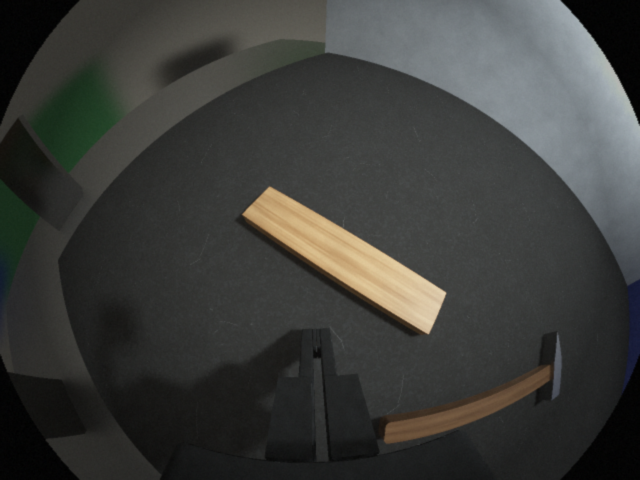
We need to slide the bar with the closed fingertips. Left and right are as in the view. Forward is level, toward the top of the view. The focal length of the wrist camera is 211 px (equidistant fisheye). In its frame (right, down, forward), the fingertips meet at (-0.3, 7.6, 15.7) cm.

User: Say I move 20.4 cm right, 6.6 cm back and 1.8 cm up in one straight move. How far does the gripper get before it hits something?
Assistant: All the way
